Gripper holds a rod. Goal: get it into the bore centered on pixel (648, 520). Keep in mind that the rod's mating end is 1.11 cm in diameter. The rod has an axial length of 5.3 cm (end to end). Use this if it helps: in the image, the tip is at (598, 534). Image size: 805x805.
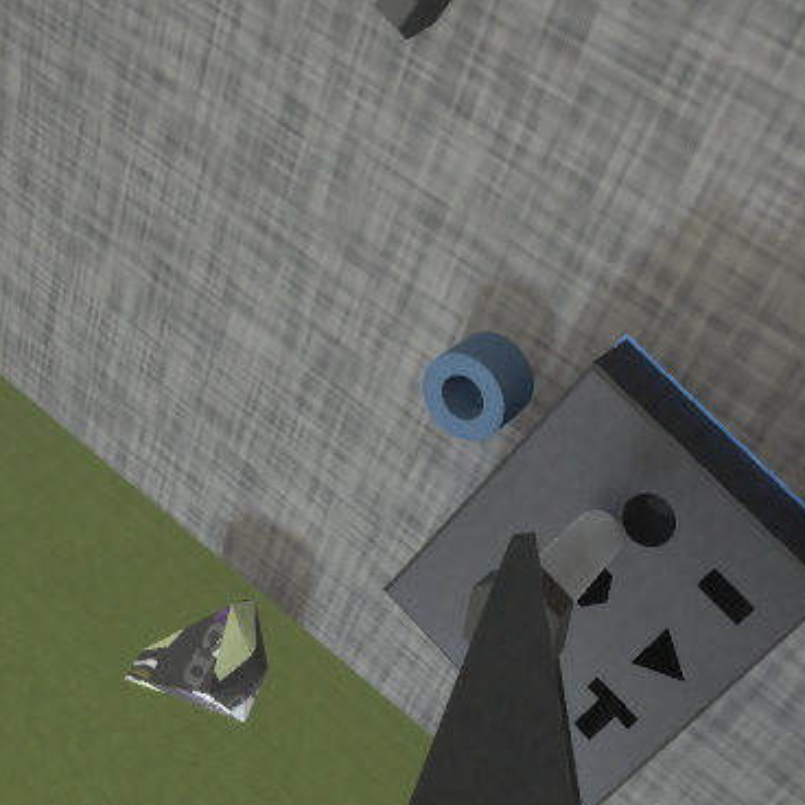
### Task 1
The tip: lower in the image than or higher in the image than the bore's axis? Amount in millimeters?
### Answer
Lower, 1.3 mm
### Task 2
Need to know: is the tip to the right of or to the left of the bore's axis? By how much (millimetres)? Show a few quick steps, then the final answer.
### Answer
Tip at (598, 534), bore at (648, 520)
Gap along the axis ≈ 8.5 mm
Pushed straight in, it lands at (608, 521)
Its miss has a component of 40.9 px to the left
Scale that way ≈ 4.38 px/mm
Offset = 40.9 / 4.38 = 9.3 mm
So: Left, 9.3 mm
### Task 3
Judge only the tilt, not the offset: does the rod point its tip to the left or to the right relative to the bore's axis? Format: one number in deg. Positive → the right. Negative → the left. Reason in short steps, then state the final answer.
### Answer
Tip at (598, 534)
30 mm back along its center line: (553, 581)
If it were straight, that would be at (559, 587)
The difference has a component of 5.5 px to the left
At about 5.08 px/mm, that's 5.5 / 5.08 = 1.1 mm
Its tail end leans asin(1.1 / 30) = 2° that way, so its tip points to the right
So: 2
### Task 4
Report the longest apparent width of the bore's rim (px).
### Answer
57 px
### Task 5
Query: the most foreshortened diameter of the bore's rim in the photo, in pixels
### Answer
51 px
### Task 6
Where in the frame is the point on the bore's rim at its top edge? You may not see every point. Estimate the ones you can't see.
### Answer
(649, 493)
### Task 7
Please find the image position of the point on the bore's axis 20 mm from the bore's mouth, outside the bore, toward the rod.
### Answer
(628, 552)
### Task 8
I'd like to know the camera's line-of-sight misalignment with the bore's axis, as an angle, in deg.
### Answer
22 degrees
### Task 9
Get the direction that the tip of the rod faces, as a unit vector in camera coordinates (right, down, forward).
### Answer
[0.34, -0.05, 0.94]
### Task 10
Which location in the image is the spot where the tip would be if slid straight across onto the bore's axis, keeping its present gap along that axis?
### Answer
(640, 533)
